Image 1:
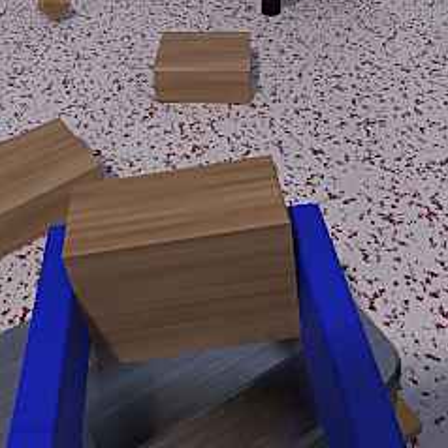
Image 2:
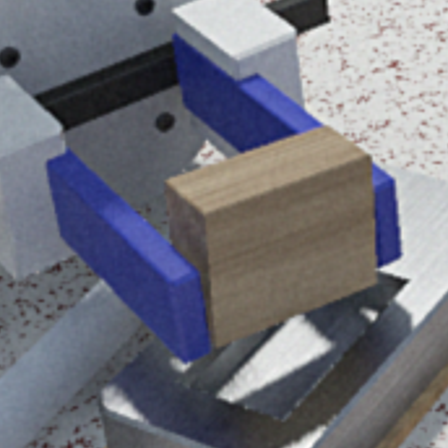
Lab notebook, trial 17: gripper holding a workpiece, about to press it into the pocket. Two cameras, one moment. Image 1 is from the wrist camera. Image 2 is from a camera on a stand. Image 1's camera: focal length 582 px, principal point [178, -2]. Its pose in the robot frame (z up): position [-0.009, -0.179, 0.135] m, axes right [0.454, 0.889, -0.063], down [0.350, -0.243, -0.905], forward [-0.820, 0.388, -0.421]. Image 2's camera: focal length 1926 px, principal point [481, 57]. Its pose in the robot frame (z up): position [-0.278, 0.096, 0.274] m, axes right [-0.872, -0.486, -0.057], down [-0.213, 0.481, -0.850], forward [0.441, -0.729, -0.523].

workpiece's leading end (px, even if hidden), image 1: [197, 312]
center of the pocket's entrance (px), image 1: [184, 346]
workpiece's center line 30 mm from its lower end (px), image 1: [173, 204]
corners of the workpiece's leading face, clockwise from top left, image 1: [107, 292], [281, 266], [298, 336], [103, 365]
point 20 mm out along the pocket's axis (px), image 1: [177, 278]
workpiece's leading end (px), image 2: [277, 298]
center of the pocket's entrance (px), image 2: [296, 329]
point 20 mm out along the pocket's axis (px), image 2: [285, 252]
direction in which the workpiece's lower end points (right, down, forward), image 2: [0.01, 0.89, 0.45]
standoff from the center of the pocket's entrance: 9.7 mm
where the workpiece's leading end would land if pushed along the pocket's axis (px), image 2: [283, 335]
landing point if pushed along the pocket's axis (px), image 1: [199, 344]
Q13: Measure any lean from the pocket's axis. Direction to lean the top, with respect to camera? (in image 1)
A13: Away from the camera.
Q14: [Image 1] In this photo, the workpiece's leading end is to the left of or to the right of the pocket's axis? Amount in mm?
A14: right, 3.3 mm
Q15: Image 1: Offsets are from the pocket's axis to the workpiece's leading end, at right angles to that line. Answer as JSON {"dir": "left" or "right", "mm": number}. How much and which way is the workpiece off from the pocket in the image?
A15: {"dir": "right", "mm": 3.3}
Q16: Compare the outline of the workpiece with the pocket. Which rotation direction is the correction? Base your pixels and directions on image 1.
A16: Counterclockwise
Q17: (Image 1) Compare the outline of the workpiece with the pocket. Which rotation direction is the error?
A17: Clockwise
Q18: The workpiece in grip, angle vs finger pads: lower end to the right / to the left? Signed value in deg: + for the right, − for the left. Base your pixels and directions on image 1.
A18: 5.2
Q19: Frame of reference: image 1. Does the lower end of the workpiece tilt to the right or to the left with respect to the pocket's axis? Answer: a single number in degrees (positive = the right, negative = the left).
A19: 5.2
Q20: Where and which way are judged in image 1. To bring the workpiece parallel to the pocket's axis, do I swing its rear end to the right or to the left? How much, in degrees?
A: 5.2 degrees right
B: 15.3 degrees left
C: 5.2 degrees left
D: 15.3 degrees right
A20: A
